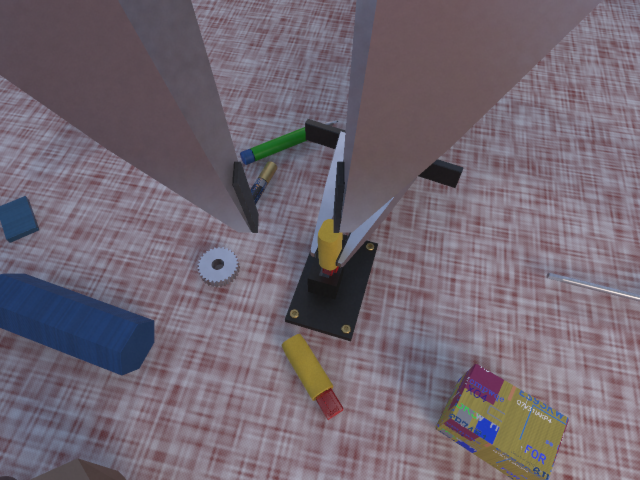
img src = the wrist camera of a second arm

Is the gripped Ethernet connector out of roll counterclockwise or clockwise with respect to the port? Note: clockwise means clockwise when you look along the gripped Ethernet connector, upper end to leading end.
Clockwise
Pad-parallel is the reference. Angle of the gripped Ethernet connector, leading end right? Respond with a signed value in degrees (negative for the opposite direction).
-1
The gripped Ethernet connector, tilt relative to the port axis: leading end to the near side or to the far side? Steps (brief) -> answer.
Leading end at (330, 267)
50 mm back along its center line: (330, 235)
If it were straight, that would be at (332, 228)
The difference has a component of 7.5 px to the near side
At about 1.39 px/mm, that's 7.5 / 1.39 = 5.4 mm
Its upper end leans asin(5.4 / 50) = 6° that way, so its leading end points to the far side
Answer: Far side
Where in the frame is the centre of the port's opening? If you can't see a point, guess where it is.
(326, 269)
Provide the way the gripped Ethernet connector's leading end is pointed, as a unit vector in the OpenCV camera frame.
[0.02, 0.44, 0.90]
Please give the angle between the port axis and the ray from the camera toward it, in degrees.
28 degrees
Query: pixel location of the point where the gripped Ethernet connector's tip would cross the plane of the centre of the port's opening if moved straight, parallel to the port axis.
(330, 268)
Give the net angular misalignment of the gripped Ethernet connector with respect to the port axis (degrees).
6 degrees
